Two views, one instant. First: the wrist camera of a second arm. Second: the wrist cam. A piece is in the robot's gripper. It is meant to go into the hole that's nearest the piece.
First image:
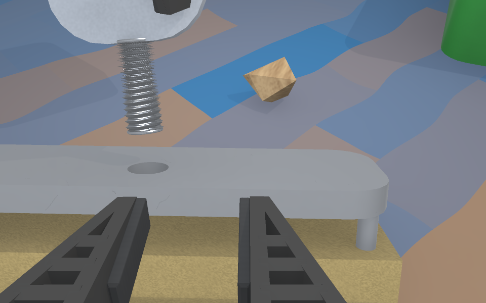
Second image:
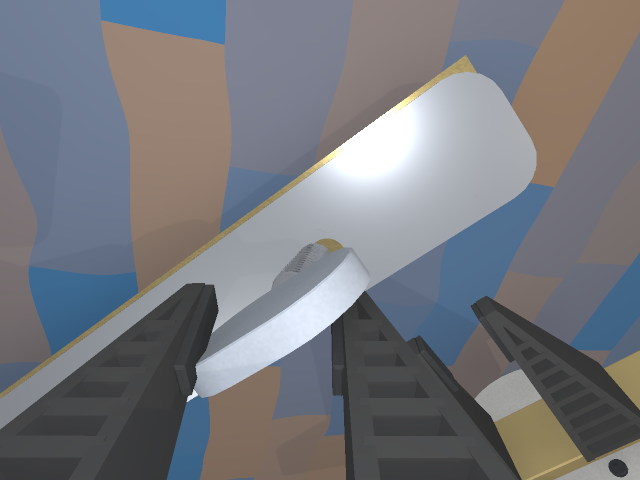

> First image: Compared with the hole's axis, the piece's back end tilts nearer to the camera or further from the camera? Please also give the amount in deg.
4° further

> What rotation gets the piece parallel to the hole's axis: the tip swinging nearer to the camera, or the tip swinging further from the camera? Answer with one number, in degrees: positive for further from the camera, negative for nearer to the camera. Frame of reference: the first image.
+4

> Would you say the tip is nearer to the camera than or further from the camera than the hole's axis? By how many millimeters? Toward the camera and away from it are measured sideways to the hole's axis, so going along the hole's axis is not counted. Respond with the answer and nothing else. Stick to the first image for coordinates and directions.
2.9 mm further

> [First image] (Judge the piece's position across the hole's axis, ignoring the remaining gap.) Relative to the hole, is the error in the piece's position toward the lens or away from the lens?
Away from the lens
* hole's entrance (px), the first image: (148, 167)
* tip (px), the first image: (145, 131)
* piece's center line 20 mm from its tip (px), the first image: (136, 55)
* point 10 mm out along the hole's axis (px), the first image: (146, 131)
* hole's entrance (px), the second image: (327, 256)
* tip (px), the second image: (315, 260)
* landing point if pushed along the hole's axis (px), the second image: (319, 250)
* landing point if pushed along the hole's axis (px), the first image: (147, 164)

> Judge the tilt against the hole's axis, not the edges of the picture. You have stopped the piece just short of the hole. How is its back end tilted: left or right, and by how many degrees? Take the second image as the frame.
Left, 5°
